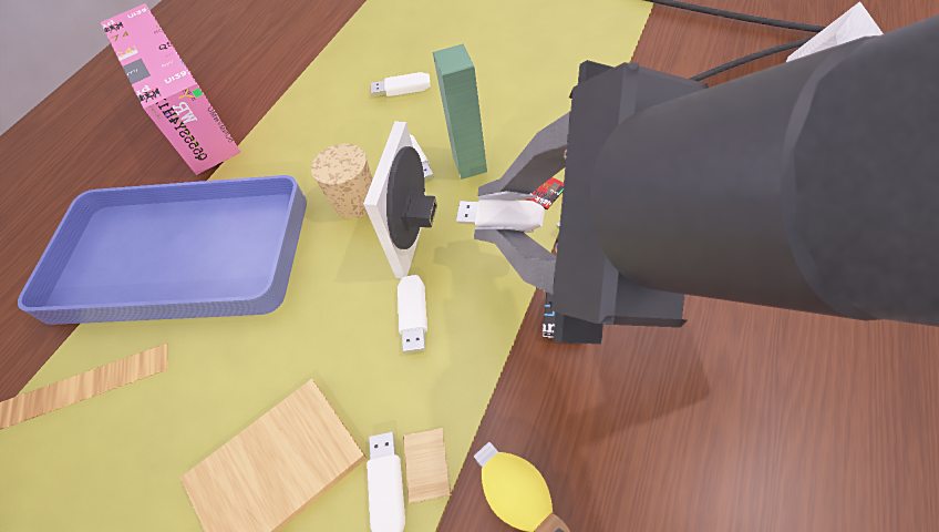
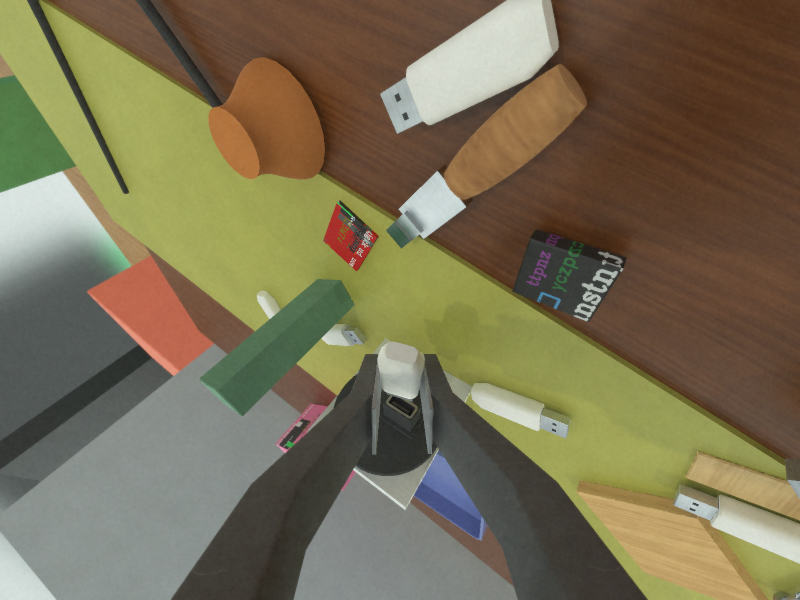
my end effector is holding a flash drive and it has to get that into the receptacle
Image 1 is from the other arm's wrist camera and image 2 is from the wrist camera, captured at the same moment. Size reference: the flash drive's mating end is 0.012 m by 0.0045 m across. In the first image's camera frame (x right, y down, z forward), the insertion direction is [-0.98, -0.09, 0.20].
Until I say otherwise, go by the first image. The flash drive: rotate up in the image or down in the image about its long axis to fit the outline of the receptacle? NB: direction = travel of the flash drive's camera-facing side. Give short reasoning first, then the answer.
Across its tip, its midline runs from [457, 222] to [461, 202]
Matched to the receptacle, that would run from [456, 220] to [462, 204]
So it's rolled about 17° down in the image
=> Up
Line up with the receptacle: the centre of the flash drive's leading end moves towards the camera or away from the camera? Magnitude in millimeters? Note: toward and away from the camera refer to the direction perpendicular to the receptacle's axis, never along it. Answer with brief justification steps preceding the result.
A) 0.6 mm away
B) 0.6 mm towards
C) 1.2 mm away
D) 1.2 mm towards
The first image: tip at [459, 212], receptacle at [433, 211]
The second image: tip at [400, 393], receptacle at [401, 405]
Let g be the gap along the axis, d the offset away from the first image's camera, and s the offset downward in the first image
s ≈ -0.9 mm
In the first image it looks 14.4 mm out along the axis: 0.96 g + 0.27 d = 14.4
In the second image it looks 5.1 mm out along the axis: 0.41 g + 0.91 d + 0.1 s = 5.1
Solving: g = 15.3 mm, d = -1.2 mm
=> C
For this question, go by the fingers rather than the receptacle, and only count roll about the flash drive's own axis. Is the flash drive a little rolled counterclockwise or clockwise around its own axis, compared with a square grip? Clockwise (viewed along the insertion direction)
Clockwise
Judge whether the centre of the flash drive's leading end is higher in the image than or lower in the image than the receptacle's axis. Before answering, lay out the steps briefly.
Tip at [459, 212], receptacle at [433, 211]
Gap along the axis ≈ 15.4 mm
Pushed straight in, it lands at [432, 210]
Its miss has a component of 1.6 px up in the image
Scale that way ≈ 1.78 px/mm
Offset = 1.6 / 1.78 = 0.9 mm
=> Higher
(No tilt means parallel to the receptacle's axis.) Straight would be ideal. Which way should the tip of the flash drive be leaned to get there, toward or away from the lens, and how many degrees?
Toward the lens, 11°
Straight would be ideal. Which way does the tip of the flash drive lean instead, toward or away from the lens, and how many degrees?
Away from the lens, 11°
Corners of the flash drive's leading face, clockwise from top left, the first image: [459, 200], [462, 204], [458, 223], [455, 220]
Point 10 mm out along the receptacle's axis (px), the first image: [450, 213]
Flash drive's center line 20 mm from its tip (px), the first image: [492, 214]
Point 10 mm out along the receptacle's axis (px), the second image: [402, 395]
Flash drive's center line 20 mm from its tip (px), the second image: [400, 379]
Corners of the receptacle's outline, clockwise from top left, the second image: [394, 394], [415, 407], [410, 416], [388, 402]
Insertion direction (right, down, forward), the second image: [-0.01, 0.67, 0.74]
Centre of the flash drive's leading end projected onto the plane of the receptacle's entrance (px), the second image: [400, 407]
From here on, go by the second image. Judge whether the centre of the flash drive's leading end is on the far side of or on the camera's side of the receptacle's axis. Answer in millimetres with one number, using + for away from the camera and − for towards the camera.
-1.3
